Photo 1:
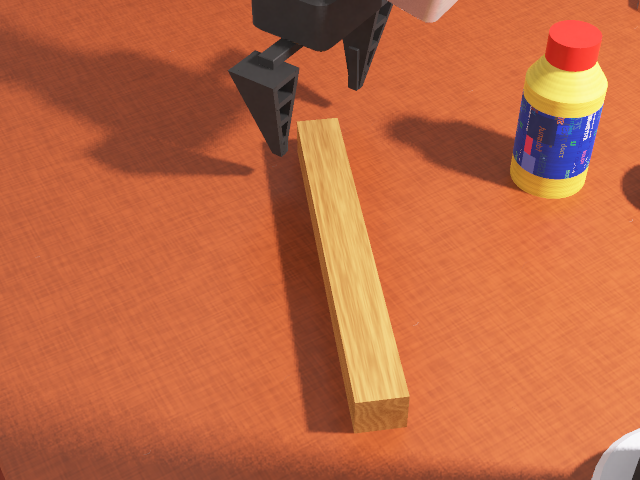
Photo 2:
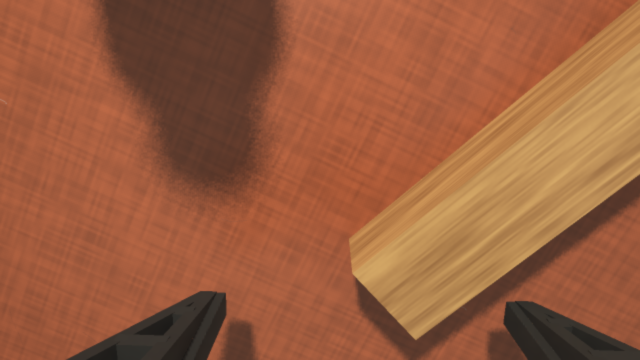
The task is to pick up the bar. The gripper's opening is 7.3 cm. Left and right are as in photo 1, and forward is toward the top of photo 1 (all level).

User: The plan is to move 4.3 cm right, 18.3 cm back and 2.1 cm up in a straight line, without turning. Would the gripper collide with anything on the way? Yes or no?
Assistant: No
